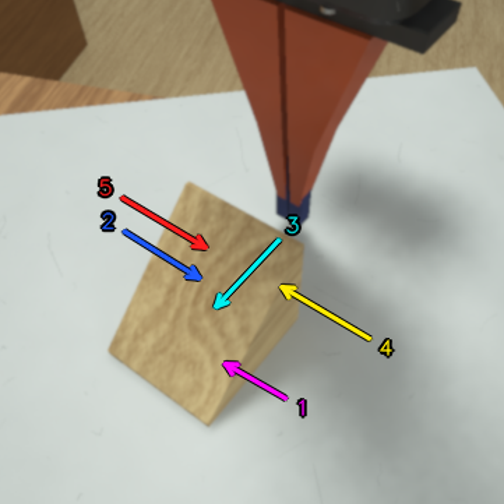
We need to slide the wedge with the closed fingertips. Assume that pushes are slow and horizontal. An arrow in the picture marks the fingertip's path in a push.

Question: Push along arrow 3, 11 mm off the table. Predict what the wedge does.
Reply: It slides along with almost no turn.
